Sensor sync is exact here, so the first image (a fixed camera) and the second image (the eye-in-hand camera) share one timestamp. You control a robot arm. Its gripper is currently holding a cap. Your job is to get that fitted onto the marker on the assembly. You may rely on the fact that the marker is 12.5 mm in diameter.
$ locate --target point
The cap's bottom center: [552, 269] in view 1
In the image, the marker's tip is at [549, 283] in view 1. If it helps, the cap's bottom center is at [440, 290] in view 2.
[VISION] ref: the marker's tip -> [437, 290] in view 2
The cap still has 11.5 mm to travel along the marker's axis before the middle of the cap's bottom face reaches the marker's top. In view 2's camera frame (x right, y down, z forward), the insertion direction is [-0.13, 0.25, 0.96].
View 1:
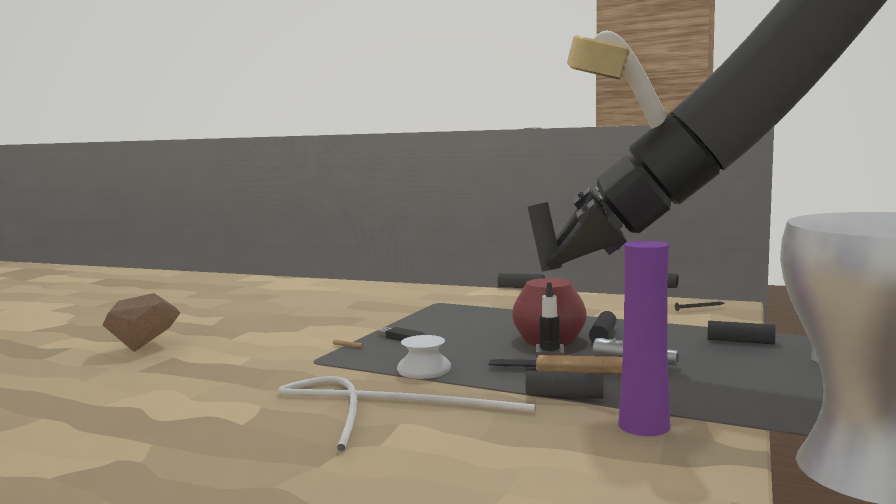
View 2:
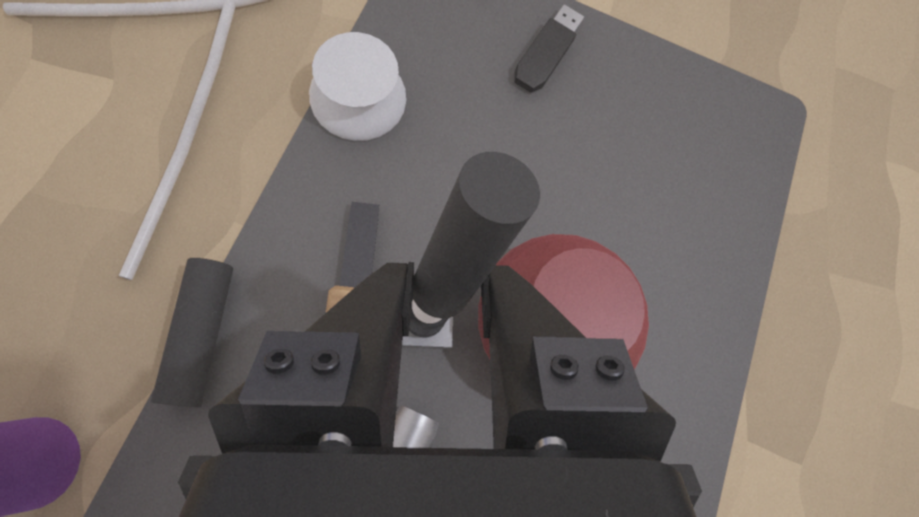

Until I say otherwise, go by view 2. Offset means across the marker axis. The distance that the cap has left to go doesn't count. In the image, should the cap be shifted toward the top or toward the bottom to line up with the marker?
Toward the top

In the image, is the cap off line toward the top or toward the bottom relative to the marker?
Toward the bottom

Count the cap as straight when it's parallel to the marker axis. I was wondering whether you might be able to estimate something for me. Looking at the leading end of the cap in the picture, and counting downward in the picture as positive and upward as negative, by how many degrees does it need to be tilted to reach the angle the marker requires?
-12°

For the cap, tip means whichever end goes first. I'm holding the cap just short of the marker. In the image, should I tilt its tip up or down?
Up
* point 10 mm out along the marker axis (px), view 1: [549, 271]
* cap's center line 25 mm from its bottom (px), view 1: [545, 239]
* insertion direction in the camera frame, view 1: [0.03, 0.99, 0.17]
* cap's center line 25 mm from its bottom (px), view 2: [462, 251]
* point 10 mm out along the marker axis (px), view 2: [440, 283]
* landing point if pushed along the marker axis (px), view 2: [436, 298]
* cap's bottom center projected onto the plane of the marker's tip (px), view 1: [552, 283]

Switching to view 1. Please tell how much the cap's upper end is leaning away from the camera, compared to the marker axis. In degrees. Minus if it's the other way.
+7

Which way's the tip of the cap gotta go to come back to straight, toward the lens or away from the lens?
Away
